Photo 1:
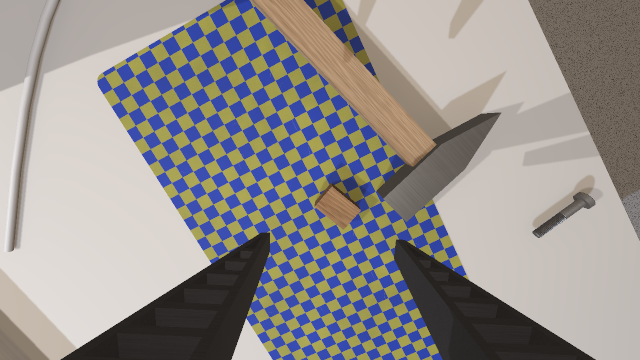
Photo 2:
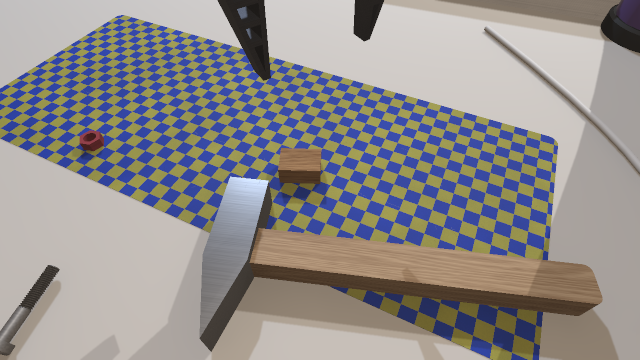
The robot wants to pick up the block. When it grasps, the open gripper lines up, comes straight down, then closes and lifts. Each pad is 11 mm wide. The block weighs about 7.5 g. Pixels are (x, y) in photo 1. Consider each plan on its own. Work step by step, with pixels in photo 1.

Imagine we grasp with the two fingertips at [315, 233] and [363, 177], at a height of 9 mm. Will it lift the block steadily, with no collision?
Way in: clear.
The fingers overlap it by 7 mm from their tips.
Width at the pads: 22 mm
Once gripped, the pads press on it head-on.
Weight: about 7.5 g
Center of mass: [337, 205], 1 mm horizontally from the middle of where it's gripped
The pads can hold that.
Answer: Yes

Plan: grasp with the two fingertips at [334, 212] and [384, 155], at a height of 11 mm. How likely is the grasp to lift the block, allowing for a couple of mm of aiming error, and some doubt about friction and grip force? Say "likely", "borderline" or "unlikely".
Way in: a finger hits the block at [329, 210].
Answer: unlikely

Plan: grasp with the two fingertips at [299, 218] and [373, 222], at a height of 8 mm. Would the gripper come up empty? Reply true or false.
Way in: clear.
The fingers overlap it by 8 mm from their tips.
They meet a corner or a slope.
That's too steep for friction to hold.
Answer: true

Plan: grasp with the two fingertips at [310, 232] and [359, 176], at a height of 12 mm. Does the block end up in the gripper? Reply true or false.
Way in: clear.
The fingers overlap it by 4 mm from their tips.
Width at the pads: 22 mm
Once gripped, the pads press on it head-on.
Weight: about 7.5 g
Center of mass: [337, 205], 3 mm horizontally from the middle of where it's gripped
The pads can hold that.
Answer: true

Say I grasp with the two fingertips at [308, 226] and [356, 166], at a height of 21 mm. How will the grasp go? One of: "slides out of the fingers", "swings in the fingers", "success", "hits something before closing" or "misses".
Way in: clear.
Between the pads: nothing. They close 5 mm short of it.
Answer: misses
